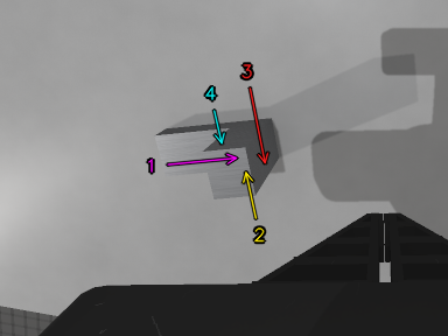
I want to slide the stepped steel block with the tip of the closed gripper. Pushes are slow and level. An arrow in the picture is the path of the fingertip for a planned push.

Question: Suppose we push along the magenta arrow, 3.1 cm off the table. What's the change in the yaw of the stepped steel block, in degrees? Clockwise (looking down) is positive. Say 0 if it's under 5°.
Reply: 0

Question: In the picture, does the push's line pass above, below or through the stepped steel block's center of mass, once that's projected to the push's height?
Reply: Through it

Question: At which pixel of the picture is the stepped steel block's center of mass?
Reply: (229, 152)
